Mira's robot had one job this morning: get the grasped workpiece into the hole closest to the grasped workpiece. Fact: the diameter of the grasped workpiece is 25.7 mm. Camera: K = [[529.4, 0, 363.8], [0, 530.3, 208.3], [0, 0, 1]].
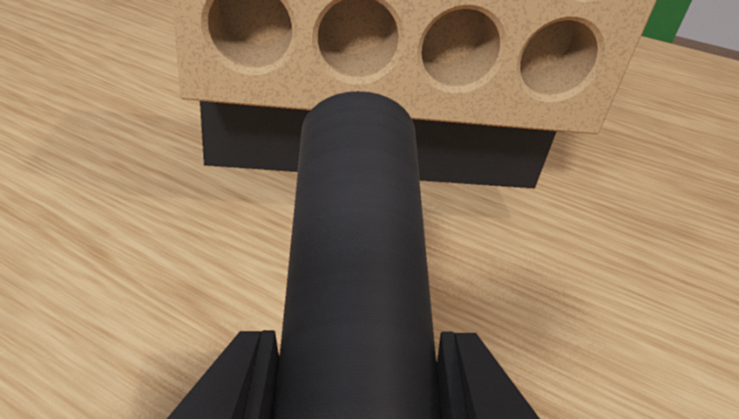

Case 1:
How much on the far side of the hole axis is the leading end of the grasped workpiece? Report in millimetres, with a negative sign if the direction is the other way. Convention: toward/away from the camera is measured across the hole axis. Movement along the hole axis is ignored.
-9.2
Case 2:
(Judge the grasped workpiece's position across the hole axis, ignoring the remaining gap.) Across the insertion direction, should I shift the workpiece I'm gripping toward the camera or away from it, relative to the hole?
I should shift it away from the camera.
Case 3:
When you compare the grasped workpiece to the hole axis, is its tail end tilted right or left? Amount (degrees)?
5° left
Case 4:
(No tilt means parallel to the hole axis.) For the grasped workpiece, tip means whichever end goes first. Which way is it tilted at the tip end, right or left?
right
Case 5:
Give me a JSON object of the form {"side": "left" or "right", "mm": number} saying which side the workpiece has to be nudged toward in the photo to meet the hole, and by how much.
{"side": "right", "mm": 3.5}
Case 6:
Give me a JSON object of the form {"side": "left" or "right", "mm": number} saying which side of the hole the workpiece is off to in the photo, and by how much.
{"side": "left", "mm": 3.5}
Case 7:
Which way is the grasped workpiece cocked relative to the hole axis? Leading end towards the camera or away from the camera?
towards
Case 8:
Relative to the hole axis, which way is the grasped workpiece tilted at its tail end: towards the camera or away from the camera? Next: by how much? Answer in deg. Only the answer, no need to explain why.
14° away
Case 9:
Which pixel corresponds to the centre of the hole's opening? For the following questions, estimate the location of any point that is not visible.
(358, 40)
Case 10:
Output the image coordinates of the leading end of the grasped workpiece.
(358, 136)
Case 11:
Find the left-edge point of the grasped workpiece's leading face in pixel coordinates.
(302, 140)
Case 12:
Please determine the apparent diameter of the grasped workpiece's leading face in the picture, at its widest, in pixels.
113
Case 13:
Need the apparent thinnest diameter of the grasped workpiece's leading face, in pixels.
83
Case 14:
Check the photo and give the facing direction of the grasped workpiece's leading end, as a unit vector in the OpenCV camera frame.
[0.00, -0.78, 0.62]
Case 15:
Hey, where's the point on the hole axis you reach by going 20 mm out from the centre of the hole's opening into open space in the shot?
(361, 61)
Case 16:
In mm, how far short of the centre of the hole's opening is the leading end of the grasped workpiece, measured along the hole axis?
87.7 mm
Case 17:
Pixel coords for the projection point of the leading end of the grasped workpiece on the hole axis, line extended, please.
(378, 167)
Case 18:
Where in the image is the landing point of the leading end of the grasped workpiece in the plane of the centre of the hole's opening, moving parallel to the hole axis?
(345, 17)
